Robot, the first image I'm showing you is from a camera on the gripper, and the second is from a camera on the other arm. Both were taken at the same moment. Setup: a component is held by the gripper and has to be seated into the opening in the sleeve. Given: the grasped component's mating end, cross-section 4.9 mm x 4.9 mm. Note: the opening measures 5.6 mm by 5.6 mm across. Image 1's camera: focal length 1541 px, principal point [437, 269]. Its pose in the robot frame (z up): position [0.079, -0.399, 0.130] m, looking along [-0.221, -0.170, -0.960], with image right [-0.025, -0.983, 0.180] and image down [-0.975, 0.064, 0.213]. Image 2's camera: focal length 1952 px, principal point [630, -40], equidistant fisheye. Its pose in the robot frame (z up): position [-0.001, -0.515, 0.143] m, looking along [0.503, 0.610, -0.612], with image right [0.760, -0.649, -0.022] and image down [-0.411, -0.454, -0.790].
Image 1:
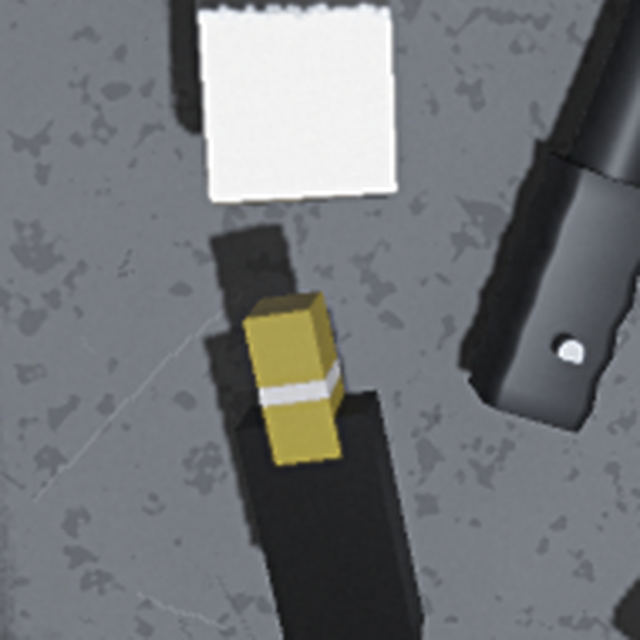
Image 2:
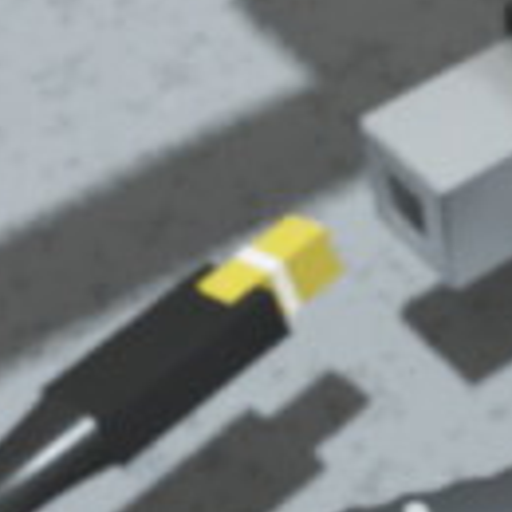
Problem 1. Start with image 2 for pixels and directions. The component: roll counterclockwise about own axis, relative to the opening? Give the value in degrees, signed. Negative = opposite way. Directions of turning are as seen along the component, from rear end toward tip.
17.6

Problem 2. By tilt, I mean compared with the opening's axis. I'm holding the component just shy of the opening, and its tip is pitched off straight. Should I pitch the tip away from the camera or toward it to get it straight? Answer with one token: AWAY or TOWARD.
TOWARD

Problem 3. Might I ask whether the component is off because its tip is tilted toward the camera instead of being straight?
No

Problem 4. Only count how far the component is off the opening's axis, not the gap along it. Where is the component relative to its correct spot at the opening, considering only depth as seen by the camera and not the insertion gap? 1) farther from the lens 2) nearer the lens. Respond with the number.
1

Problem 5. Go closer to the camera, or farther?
Closer.

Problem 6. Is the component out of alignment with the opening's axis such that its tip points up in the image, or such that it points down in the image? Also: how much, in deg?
Up, 7.6°

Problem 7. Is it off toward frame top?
Yes
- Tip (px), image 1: [283, 304]
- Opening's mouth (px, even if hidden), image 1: [296, 187]
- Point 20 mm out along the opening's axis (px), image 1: [308, 454]
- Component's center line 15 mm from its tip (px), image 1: [325, 494]
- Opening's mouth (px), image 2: [405, 206]
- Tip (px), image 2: [318, 243]
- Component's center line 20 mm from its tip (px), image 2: [146, 376]
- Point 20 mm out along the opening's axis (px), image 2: [216, 314]
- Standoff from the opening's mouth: 9 mm
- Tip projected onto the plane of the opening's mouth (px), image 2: [397, 198]
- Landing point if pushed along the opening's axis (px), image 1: [277, 188]

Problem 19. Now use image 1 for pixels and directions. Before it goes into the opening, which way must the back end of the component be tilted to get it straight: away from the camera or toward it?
The back end must be tilted 1.6° toward the camera.

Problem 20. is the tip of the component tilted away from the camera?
no
